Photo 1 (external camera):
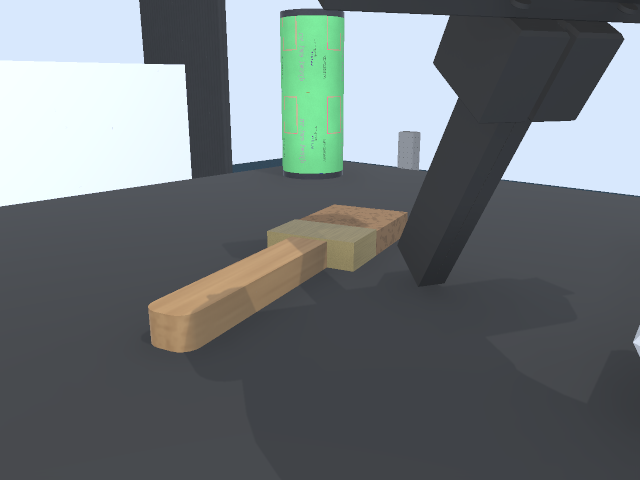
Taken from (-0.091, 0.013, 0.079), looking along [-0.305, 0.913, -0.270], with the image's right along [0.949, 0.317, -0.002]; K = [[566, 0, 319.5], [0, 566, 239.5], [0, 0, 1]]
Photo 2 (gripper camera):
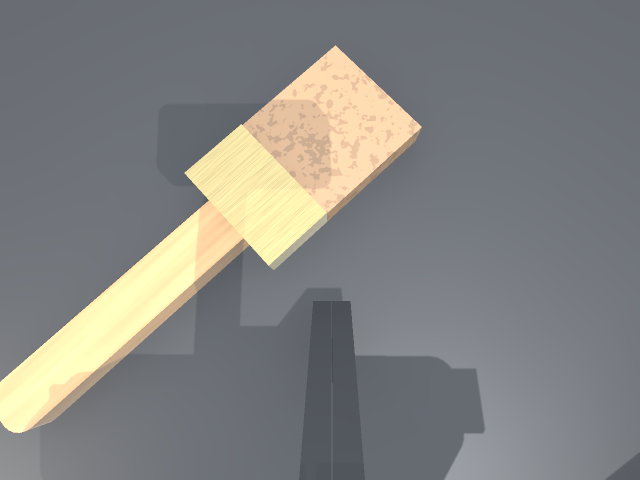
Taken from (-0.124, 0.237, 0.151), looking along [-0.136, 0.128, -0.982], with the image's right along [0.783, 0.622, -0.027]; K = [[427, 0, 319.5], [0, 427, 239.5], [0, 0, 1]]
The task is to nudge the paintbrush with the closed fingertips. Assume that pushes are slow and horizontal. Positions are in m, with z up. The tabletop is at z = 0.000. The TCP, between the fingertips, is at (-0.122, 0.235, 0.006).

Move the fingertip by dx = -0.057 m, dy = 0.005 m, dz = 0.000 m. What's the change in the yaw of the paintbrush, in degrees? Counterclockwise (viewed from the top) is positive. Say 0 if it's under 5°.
-17

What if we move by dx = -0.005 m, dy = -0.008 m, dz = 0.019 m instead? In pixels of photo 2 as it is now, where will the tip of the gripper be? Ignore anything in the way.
(302, 340)
